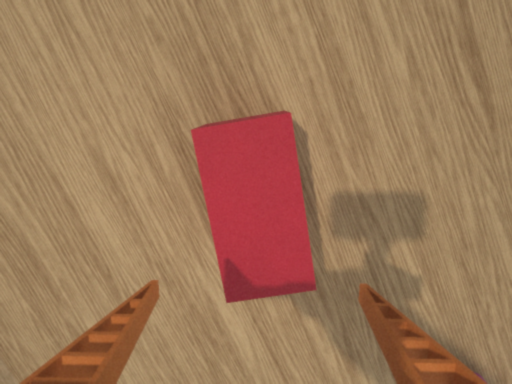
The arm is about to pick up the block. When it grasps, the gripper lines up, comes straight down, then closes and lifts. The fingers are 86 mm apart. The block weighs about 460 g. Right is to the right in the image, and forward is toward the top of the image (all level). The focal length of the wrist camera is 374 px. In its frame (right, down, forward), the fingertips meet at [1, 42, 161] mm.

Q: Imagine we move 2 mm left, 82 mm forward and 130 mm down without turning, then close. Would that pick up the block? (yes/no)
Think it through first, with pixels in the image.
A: Open fingertips: [197, 96] and [317, 98]
Their height above the table: 27 mm
Way in: clear.
Between the pads: nothing. They close 5 mm to the side of it.
Answer: no

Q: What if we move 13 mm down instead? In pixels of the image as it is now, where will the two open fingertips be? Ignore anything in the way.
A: [166, 274] and [351, 277]

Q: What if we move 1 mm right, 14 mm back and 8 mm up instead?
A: [157, 327] and [363, 331]
